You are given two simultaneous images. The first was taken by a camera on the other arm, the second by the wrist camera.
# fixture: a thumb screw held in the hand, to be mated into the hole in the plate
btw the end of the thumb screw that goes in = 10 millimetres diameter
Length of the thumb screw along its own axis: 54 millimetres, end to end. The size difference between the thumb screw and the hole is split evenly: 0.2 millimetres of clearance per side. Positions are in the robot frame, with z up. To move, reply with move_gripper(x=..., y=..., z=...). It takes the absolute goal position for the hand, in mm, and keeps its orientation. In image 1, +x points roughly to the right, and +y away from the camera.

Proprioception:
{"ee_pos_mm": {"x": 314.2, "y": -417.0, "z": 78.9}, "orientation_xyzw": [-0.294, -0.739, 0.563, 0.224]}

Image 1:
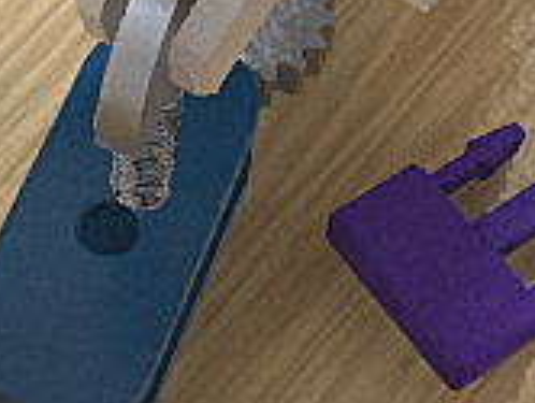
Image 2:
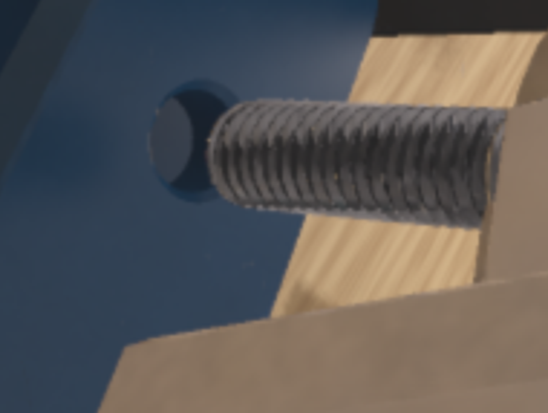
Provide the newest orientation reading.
[-0.294, -0.739, 0.563, 0.224]
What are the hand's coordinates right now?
{"x": 314.2, "y": -417.0, "z": 78.9}
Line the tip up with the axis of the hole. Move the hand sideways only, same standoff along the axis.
move_gripper(x=308.9, y=-417.4, z=78.9)
